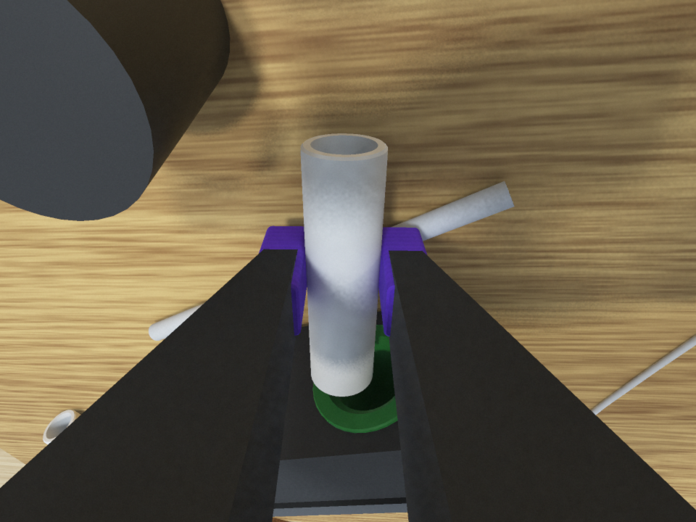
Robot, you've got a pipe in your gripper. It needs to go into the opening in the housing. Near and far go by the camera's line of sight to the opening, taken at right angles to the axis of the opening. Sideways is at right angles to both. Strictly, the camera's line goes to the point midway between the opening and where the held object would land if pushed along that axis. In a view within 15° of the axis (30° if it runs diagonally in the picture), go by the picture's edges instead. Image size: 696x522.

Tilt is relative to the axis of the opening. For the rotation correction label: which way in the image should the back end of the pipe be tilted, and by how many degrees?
Left, 24°
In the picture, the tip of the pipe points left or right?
left
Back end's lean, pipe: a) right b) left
a
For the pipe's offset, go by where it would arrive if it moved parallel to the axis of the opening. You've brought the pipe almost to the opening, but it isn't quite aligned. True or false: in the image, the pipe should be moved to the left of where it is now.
False
